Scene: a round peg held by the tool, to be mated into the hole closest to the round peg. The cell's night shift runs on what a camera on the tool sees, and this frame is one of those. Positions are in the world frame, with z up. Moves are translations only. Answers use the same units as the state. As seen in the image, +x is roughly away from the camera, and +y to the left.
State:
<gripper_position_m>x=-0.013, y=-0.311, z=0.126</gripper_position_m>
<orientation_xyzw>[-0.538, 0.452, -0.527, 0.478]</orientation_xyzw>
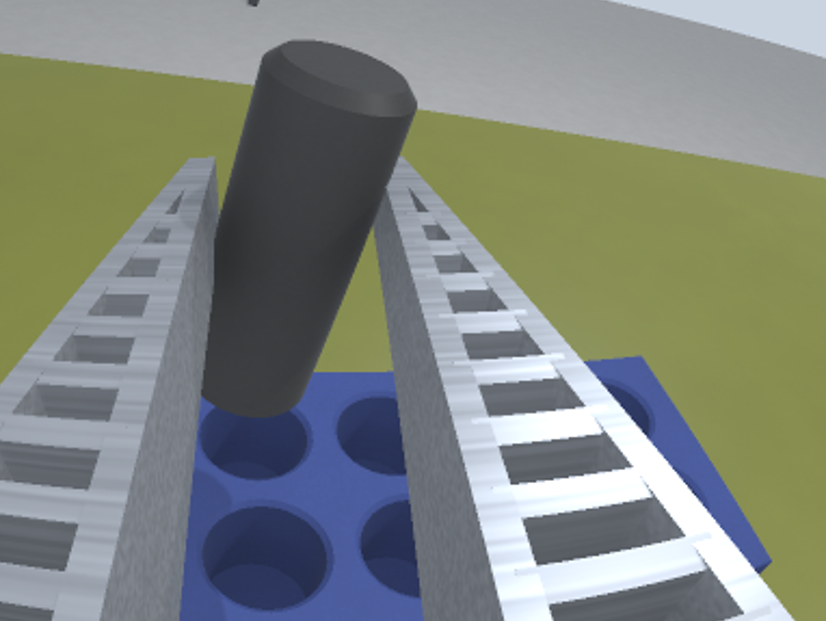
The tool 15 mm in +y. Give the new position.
x=-0.013, y=-0.296, z=0.126
